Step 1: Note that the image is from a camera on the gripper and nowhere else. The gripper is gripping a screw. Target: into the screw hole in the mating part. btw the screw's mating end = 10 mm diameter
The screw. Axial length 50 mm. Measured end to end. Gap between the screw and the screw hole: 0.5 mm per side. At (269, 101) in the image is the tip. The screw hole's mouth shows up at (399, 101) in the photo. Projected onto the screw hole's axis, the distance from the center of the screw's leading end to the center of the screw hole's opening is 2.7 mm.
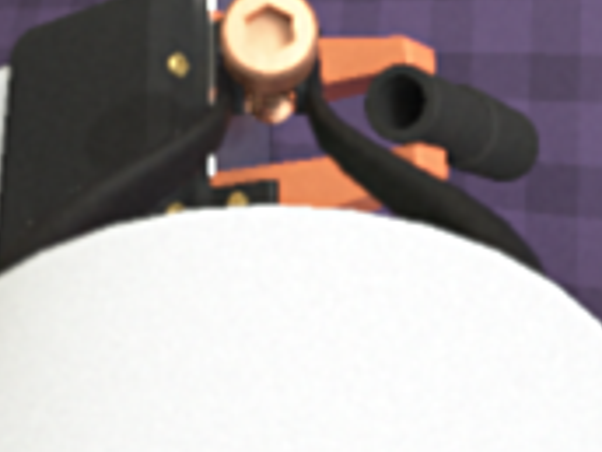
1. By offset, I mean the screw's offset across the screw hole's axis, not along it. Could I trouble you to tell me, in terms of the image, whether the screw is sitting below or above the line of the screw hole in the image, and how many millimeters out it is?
Below, 8.9 mm

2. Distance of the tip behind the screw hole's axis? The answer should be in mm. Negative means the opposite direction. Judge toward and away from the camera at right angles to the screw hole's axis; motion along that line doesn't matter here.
27.5

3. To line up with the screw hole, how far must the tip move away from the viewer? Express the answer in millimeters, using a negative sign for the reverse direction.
-27.5

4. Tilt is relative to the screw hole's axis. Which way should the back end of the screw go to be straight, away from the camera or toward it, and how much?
Away from the camera, 31 degrees.

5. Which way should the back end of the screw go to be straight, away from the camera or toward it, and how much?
Away from the camera, 31 degrees.

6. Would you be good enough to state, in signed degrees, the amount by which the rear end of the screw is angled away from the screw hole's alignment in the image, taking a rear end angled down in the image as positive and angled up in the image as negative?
-13°

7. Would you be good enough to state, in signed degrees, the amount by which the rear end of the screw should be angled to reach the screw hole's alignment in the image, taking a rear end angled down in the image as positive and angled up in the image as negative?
+13°
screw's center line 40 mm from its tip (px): (269, 47)
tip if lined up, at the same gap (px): (393, 99)
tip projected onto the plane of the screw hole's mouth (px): (276, 103)
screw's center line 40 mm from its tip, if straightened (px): (141, 60)
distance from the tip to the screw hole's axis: 28.9 mm
